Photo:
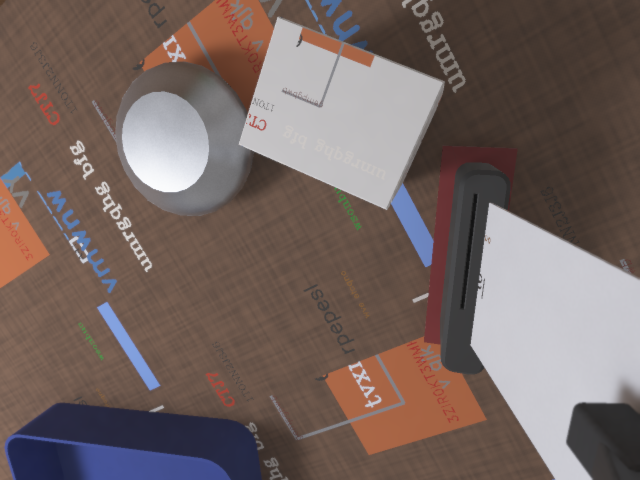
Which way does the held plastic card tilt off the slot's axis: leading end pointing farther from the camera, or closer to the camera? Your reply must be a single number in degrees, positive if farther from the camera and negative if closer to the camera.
-6
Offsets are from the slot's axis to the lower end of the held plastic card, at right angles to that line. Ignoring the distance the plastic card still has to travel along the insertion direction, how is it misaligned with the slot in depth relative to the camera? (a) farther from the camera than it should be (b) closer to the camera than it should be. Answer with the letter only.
b
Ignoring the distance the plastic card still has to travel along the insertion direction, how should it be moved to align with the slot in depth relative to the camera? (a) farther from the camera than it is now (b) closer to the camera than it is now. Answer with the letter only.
a
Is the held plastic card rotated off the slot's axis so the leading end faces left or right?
left
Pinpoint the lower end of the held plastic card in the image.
(480, 277)
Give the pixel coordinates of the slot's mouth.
(469, 253)
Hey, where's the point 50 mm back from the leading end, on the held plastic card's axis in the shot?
(552, 351)
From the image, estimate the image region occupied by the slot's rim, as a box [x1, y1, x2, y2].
[461, 195, 477, 307]
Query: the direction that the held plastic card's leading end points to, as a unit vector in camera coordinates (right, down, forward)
[0.01, -0.27, 0.96]
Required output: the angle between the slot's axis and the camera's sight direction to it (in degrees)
17°
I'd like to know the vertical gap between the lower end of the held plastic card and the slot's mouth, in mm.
42.8 mm
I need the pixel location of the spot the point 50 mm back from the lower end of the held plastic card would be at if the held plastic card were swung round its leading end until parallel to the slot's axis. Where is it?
(501, 344)
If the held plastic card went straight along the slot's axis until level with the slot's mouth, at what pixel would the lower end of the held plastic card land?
(471, 245)
